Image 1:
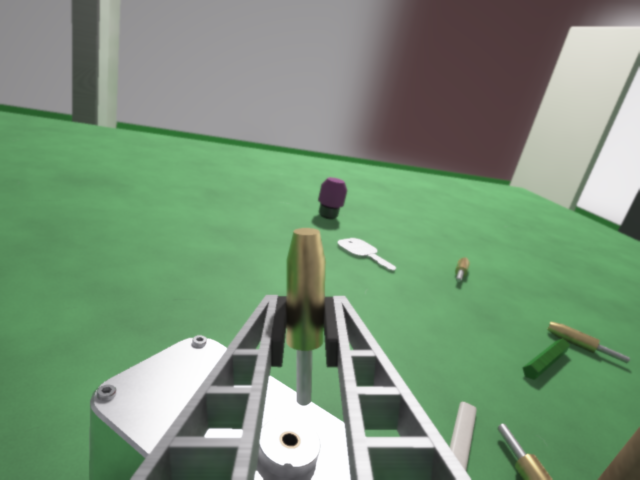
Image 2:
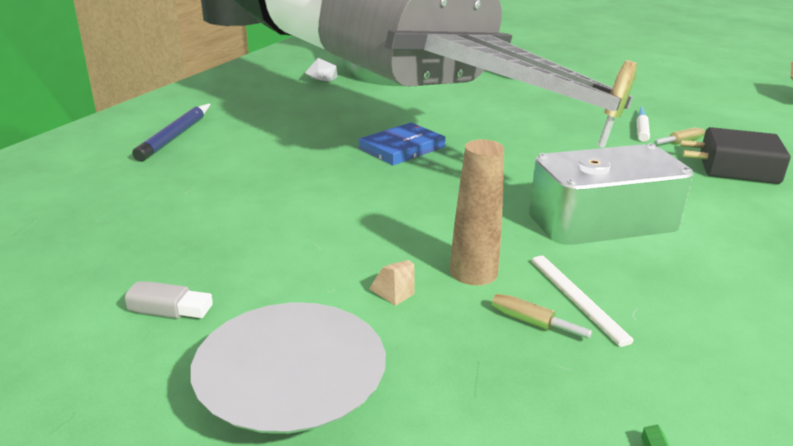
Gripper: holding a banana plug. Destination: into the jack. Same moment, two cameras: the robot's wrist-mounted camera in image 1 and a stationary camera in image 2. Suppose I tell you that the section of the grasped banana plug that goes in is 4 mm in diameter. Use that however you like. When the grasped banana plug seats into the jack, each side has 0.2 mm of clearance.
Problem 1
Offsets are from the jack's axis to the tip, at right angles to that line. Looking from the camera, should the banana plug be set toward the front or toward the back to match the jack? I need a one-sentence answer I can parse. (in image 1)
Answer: It should be set toward the front.
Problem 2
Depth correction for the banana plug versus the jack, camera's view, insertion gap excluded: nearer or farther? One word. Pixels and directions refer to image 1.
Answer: nearer
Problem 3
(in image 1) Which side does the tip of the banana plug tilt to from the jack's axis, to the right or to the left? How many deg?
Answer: Right, 11.1 deg
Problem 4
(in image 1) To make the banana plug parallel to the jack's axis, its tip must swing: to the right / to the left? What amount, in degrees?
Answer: Left, 11.1 deg
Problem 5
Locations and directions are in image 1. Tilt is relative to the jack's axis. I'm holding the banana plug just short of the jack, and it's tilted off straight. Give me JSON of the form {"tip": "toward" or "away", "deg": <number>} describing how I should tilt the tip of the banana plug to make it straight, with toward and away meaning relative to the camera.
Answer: {"tip": "away", "deg": 4.2}
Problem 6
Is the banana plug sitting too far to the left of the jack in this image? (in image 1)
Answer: No
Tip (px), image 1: (303, 402)
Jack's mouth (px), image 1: (290, 439)
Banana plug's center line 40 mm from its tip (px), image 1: (306, 257)
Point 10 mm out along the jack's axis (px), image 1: (297, 410)
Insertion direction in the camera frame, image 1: [-0.21, 0.91, 0.37]
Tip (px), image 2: (600, 146)
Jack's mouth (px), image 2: (594, 162)
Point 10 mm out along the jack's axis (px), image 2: (597, 145)
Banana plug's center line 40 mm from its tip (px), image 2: (627, 73)
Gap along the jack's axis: 10.6 mm
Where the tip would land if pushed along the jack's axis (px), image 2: (597, 164)
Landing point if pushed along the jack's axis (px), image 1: (296, 433)
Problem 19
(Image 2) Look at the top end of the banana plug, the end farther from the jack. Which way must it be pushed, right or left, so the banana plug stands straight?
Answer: Left
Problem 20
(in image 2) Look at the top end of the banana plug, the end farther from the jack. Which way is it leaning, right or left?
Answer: Right
